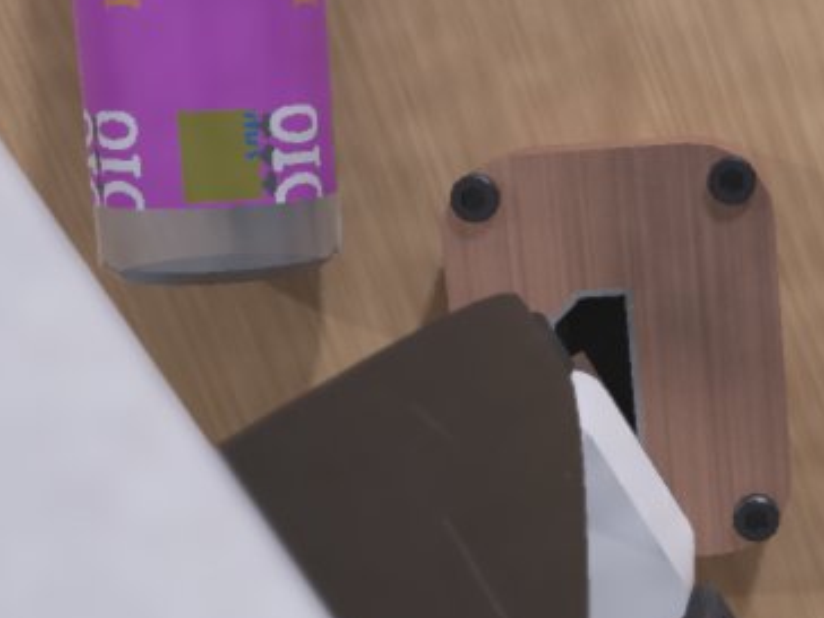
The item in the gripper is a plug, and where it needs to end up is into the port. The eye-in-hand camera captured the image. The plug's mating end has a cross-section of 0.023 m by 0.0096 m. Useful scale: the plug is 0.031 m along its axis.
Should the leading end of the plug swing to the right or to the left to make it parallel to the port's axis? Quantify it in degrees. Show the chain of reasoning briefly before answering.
Leading end at [599, 453]
10 mm back along its center line: [593, 479]
If it were straight, that would be at [589, 479]
The difference has a component of 3.1 px to the right
At about 9.04 px/mm, that's 3.1 / 9.04 = 0.3 mm
Its rear end leans asin(0.3 / 10) = 2° that way, so its leading end points to the left
So: Right, 2°
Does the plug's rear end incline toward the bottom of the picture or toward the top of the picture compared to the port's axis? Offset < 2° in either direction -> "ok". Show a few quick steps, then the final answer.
Leading end at [599, 453]
10 mm back along its center line: [593, 479]
If it were straight, that would be at [589, 479]
The difference has a component of 0.0 px toward the bottom of the picture
At about 8.7 px/mm, that's 0.0 / 8.7 = 0.0 mm
Its rear end leans asin(0.0 / 10) = 0° that way
So: ok
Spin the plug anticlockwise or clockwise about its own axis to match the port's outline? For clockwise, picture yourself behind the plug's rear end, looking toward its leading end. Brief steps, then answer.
Across its leading end, its midline runs from [547, 371] to [650, 533]
Matched to the port, that would run from [590, 358] to [608, 546]
So it's rolled about 27° anticlockwise
So: Clockwise
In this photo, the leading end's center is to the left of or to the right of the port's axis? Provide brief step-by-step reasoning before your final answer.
Leading end at [599, 453], port at [595, 378]
Gap along the axis ≈ 37.7 mm
Pushed straight in, it lands at [627, 378]
Its miss has a component of 31.8 px to the right
Scale that way ≈ 7.03 px/mm
Offset = 31.8 / 7.03 = 4.5 mm
So: Right
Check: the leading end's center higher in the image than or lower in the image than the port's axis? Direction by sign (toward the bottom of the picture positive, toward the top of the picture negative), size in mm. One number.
-0.1
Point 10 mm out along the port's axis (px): [587, 396]
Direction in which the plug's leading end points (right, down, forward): [-0.02, -0.18, 0.98]
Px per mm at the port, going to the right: 7.0
